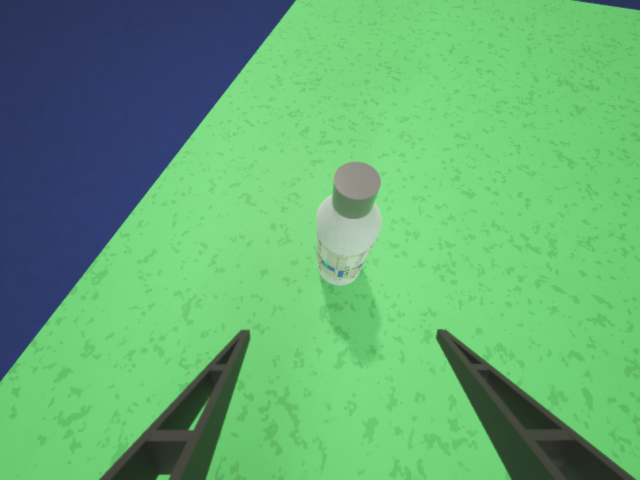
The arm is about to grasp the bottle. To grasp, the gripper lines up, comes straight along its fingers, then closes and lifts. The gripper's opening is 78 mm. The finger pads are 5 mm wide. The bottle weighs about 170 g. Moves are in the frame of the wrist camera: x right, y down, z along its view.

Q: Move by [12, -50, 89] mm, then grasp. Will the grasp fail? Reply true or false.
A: false
